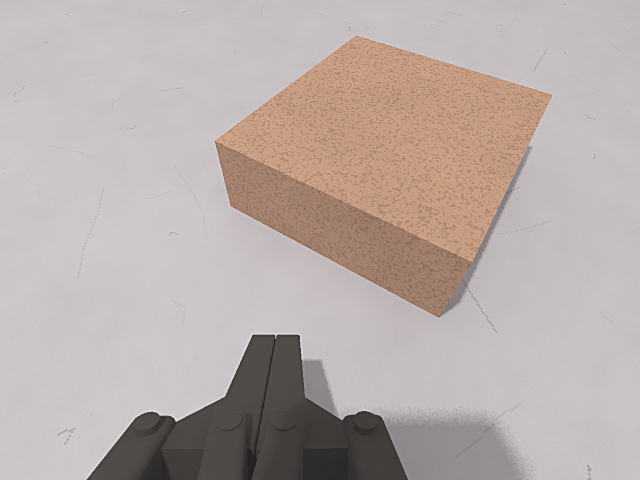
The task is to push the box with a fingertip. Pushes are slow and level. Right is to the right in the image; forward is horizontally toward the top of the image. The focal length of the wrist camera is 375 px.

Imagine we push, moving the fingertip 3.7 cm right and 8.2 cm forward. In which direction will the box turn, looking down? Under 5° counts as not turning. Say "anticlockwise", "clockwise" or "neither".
neither

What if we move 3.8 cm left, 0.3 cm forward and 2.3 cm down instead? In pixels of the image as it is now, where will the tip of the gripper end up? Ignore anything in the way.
(169, 367)

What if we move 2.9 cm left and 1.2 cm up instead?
(158, 332)

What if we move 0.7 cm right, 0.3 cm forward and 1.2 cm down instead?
(303, 356)
